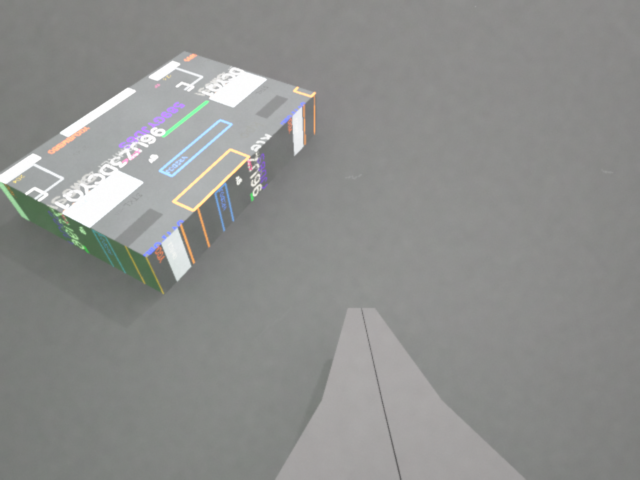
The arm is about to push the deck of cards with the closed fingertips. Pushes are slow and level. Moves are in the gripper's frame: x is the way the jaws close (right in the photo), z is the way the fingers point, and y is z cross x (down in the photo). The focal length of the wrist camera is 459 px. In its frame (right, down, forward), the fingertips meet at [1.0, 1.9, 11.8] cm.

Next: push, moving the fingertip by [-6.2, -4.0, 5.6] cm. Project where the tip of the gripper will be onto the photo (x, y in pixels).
[174, 145]

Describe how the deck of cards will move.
It slides along with almost no turn.
